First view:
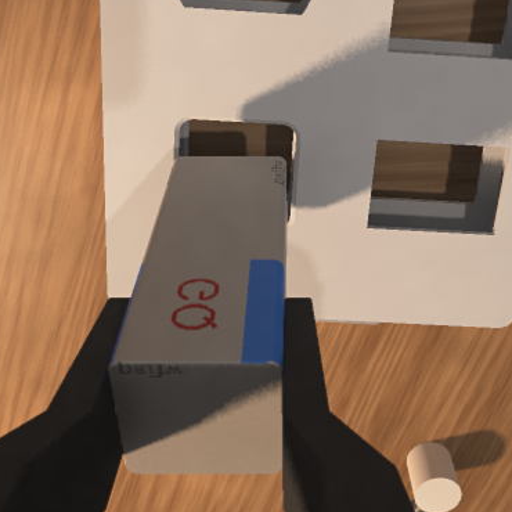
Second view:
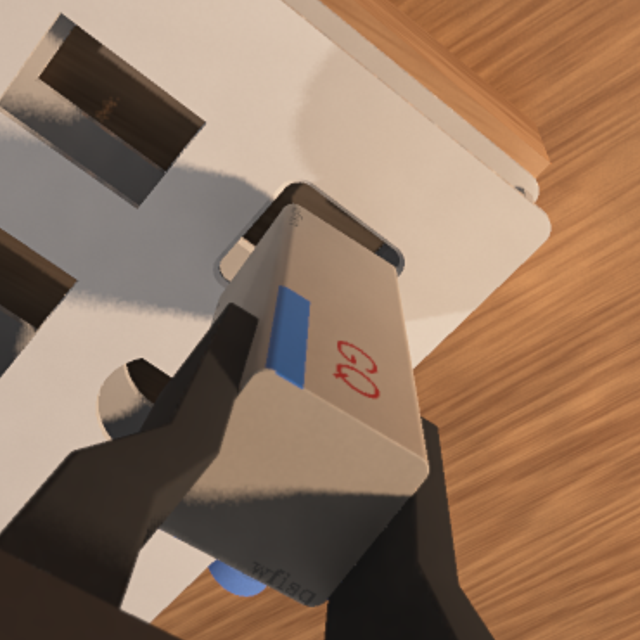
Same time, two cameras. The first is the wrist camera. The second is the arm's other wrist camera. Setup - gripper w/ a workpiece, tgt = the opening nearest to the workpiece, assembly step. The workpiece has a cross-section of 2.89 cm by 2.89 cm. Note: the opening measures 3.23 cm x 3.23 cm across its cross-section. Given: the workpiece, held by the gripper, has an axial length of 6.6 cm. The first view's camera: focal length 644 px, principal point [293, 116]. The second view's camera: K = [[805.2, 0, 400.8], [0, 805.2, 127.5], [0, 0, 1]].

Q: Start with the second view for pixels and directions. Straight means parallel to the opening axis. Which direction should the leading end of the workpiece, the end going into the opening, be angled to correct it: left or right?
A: right
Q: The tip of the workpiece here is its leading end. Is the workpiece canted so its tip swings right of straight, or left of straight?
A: Left
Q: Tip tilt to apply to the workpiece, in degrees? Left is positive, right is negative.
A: -4°
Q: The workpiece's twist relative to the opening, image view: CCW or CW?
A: CCW
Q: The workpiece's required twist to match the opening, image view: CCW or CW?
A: CW
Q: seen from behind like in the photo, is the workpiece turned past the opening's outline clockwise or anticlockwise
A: anticlockwise
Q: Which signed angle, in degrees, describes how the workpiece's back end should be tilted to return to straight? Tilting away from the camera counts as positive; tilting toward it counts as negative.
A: +8°
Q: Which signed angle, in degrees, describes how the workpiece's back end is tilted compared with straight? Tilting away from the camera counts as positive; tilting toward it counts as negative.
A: -8°
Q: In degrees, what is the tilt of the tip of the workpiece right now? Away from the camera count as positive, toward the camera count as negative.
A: +8°
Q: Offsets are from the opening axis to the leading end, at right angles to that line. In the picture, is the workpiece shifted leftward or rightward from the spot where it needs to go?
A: It's shifted rightward.
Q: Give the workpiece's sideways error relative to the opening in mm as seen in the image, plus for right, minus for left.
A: +1.1 mm
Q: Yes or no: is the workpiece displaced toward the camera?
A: Yes
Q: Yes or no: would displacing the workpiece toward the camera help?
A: No
